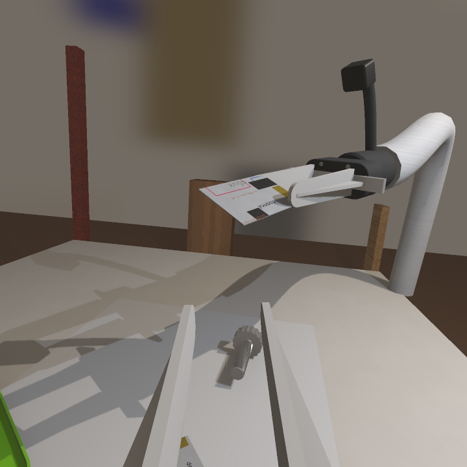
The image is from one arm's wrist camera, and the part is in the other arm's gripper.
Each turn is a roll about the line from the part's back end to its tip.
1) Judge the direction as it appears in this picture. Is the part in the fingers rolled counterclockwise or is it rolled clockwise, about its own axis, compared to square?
Clockwise
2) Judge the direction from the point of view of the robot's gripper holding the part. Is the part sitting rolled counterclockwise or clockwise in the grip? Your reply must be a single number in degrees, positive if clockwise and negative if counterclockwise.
-23
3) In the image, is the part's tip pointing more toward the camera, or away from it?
Toward
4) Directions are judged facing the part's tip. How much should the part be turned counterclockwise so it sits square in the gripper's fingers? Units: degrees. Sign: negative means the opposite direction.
23
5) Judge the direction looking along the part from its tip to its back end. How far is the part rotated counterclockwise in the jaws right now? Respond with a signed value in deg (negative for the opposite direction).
-23
